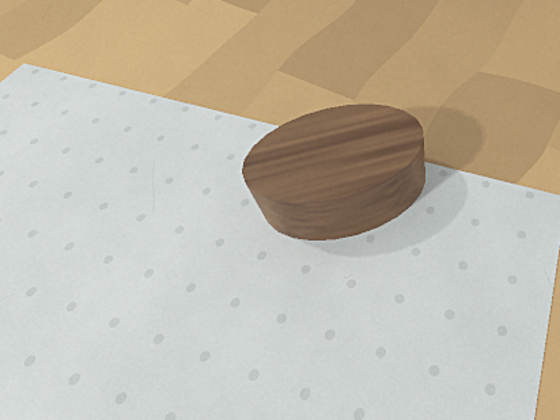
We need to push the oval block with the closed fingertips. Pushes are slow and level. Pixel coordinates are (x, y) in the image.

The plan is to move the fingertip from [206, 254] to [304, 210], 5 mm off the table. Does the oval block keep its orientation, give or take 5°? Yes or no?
Yes
